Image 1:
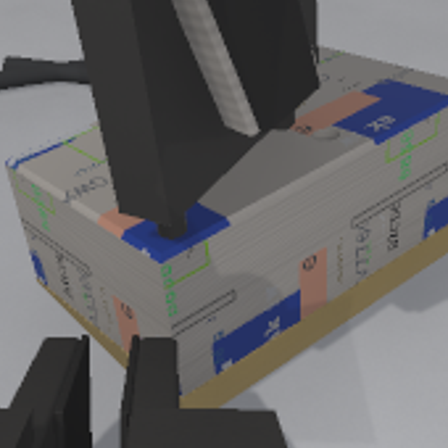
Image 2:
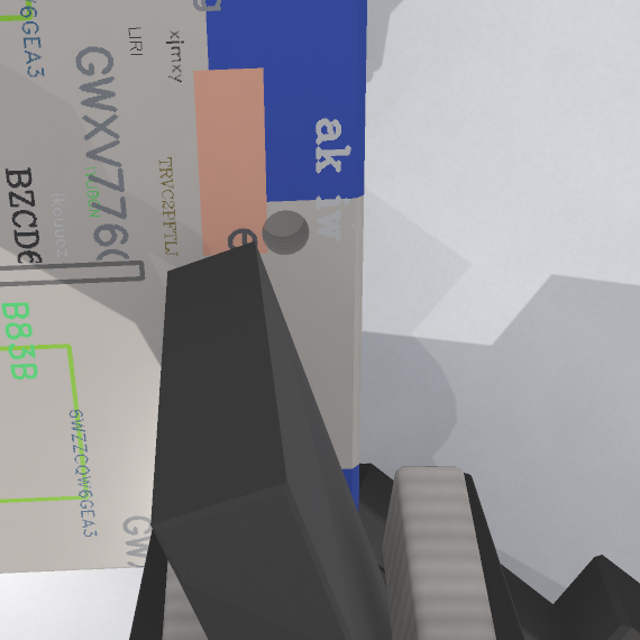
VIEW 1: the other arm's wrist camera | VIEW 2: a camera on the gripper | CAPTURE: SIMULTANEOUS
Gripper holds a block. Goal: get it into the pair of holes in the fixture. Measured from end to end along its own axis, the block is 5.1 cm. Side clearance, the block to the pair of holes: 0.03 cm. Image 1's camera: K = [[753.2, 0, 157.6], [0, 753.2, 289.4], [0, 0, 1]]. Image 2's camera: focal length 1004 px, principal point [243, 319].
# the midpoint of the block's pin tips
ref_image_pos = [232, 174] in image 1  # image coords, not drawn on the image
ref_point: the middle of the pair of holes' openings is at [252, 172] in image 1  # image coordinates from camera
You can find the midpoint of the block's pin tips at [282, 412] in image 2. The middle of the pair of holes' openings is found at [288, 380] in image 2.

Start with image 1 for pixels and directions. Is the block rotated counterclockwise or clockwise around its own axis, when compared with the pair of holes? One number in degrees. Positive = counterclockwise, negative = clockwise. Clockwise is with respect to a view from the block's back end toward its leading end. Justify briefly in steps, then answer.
Across its leading end, its midline runs from [220, 172] to [243, 177]
Matched to the pair of holes, that would run from [223, 170] to [241, 179]
So it's rolled about 18° counterclockwise
=> 18

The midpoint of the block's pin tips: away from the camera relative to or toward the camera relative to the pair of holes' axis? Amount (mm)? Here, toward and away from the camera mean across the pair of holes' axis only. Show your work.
Image 1: leading end at [232, 174], pair of holes at [252, 172]
Image 2: leading end at [282, 412], pair of holes at [288, 380]
Let g be the gap along the axis, d the offset away from image 1's camera, and s the offset to the right in image 1
s ≈ -3.6 mm
In image 1 it looks -0.1 mm out along the axis: 0.88 g + 0.48 d + 0.01 s = -0.1
In image 2 it looks 3.9 mm out along the axis: 0.47 g - 0.64 d - 0.61 s = 3.9
Solving: g = 1.0 mm, d = -1.9 mm
=> toward, 1.9 mm

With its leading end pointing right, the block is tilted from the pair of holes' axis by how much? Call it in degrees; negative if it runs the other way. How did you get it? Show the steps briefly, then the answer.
Leading end at [232, 174]
10 mm back along its center line: [226, 125]
If it were straight, that would be at [227, 124]
The difference has a component of 1.3 px left
At about 5.74 px/mm, that's 1.3 / 5.74 = 0.2 mm
Its back end leans asin(0.2 / 10) = 1° that way, so its leading end points right
=> 1

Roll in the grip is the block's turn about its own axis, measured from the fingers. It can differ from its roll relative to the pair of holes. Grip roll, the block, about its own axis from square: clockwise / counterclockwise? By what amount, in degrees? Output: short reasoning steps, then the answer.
Across its leading end, its midline runs from [220, 172] to [243, 177]
Square in the fingers, that would run from [223, 170] to [240, 179]
So it's rolled about 20° counterclockwise
=> counterclockwise, 20°

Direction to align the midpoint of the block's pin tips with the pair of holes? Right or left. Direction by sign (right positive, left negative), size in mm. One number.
3.6

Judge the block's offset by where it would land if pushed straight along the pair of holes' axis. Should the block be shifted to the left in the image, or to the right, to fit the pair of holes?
It should be shifted to the right.

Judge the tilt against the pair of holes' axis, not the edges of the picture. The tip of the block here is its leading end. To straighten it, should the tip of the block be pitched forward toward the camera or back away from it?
The tip should be pitched forward toward the camera.
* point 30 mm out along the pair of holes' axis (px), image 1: [240, 8]
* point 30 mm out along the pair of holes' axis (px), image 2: [308, 523]
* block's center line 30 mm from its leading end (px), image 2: [304, 572]
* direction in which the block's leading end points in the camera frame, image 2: [-0.04, -0.45, 0.89]
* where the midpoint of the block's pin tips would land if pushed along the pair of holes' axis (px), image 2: [281, 408]
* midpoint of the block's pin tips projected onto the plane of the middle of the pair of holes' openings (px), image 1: [232, 179]
